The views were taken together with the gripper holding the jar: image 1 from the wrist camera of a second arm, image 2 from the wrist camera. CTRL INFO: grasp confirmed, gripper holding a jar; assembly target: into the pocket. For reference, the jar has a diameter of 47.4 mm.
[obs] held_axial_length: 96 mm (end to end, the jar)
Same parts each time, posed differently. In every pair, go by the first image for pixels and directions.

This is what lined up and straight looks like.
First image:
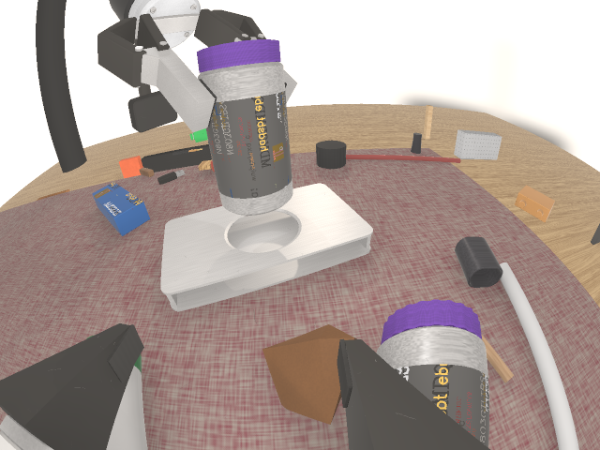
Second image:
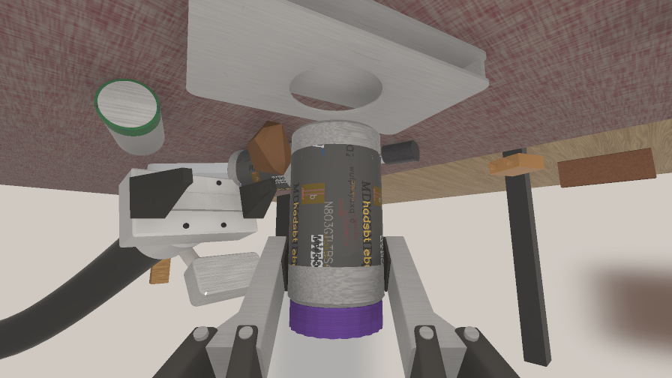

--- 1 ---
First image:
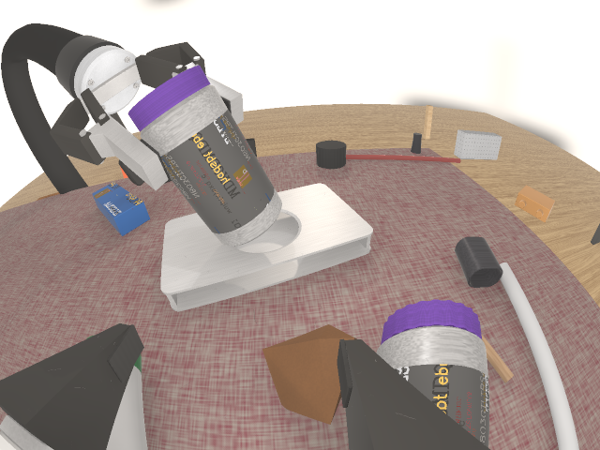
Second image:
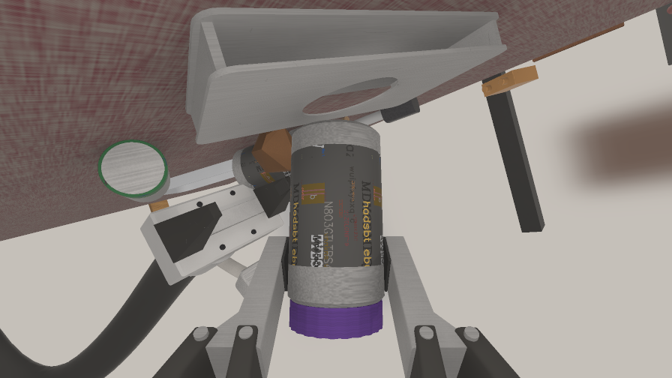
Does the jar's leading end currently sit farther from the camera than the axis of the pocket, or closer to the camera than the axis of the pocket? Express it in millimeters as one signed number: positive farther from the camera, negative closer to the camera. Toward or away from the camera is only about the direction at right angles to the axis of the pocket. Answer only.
-11
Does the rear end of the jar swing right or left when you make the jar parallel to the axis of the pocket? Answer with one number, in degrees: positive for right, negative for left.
21.3
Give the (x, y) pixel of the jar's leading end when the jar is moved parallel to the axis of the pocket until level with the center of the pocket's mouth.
(254, 239)

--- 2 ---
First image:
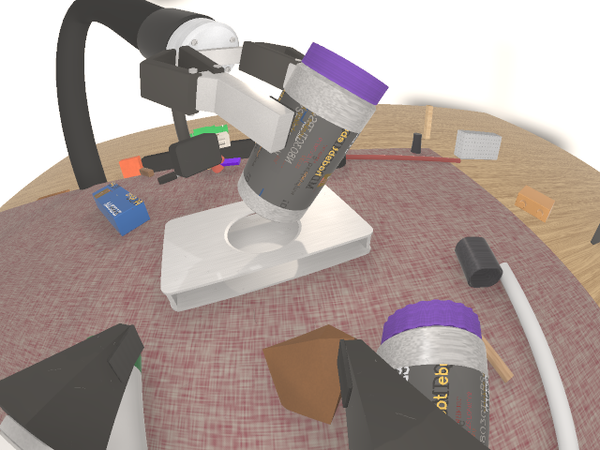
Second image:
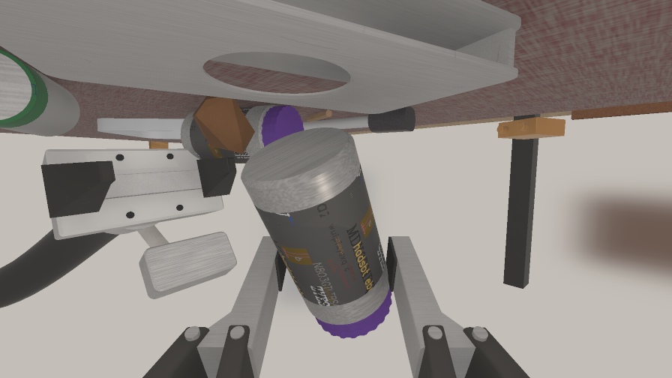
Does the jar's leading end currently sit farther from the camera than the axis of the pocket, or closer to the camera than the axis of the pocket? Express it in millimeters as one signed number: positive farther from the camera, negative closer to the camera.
-4
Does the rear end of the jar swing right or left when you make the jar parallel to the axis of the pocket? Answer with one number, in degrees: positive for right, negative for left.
-29.7
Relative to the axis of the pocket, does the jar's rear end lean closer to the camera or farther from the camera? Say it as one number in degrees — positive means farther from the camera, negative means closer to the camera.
-11.7
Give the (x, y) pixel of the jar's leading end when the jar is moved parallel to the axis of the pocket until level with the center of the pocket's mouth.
(275, 229)

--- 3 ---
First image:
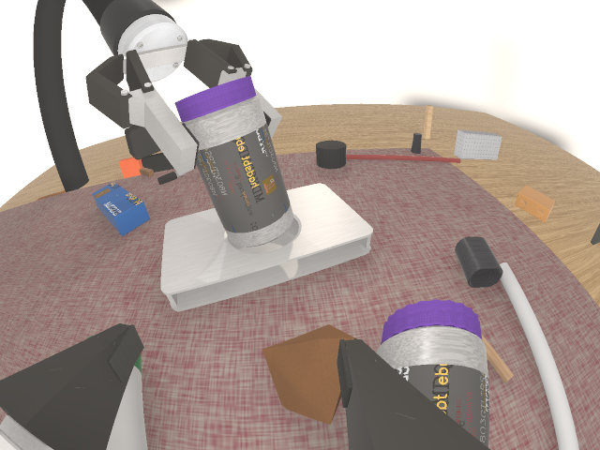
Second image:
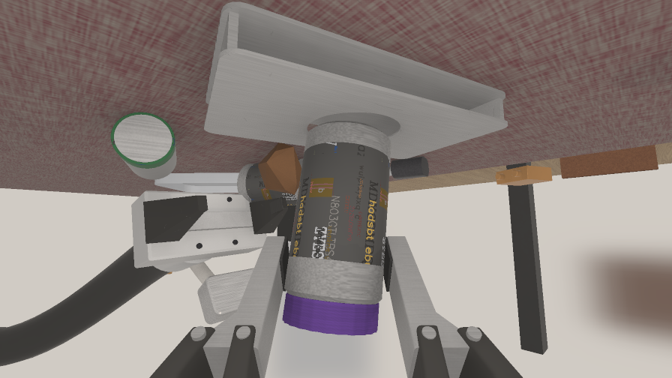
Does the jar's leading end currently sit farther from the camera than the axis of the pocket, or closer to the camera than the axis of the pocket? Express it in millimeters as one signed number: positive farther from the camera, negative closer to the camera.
-3
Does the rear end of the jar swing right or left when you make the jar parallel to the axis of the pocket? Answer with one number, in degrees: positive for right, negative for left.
9.7
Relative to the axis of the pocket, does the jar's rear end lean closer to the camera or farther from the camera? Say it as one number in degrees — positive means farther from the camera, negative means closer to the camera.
2.8
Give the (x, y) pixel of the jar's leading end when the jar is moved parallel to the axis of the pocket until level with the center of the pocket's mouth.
(262, 231)

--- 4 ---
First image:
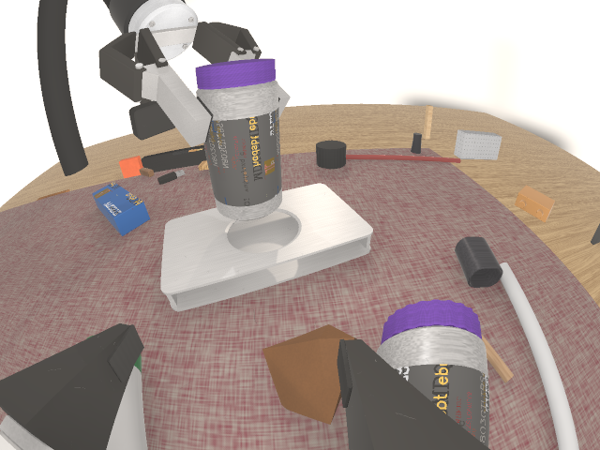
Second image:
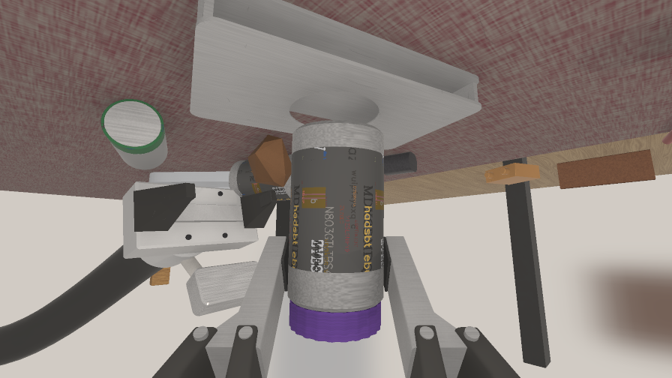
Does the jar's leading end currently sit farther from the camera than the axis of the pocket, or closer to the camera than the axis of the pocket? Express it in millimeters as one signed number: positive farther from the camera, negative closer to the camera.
12
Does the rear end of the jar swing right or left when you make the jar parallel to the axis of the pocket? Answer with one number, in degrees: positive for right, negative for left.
-2.1
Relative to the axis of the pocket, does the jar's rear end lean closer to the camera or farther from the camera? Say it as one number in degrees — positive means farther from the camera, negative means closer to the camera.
-4.7
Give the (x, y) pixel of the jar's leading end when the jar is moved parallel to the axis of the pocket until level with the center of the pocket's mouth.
(252, 220)

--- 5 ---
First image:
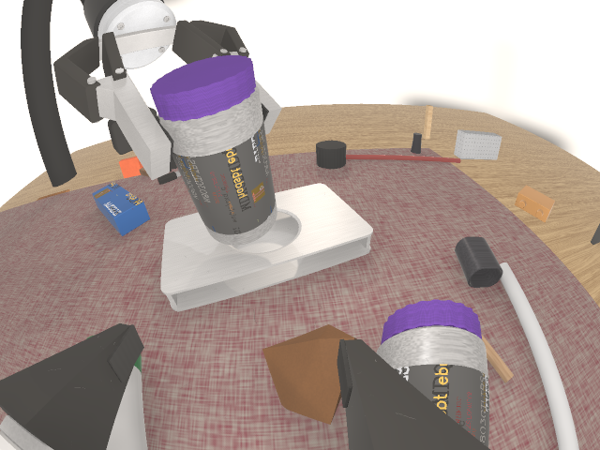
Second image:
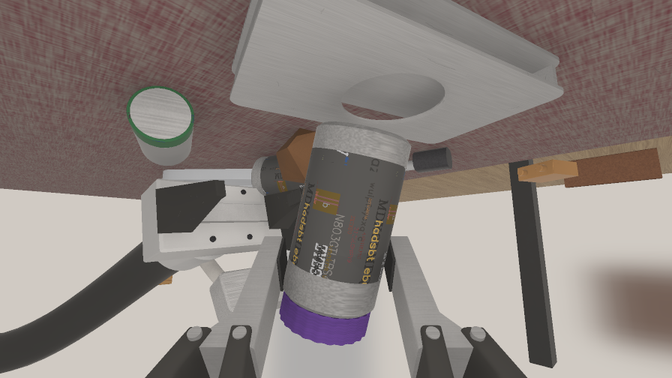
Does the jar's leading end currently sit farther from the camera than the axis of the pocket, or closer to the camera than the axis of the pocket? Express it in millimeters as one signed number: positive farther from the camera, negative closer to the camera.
-7
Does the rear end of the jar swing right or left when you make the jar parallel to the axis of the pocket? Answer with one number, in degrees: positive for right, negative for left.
3.5
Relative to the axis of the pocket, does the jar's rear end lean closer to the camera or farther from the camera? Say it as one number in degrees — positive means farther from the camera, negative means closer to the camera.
-16.9
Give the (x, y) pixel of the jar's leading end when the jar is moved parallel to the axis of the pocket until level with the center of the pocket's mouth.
(245, 237)
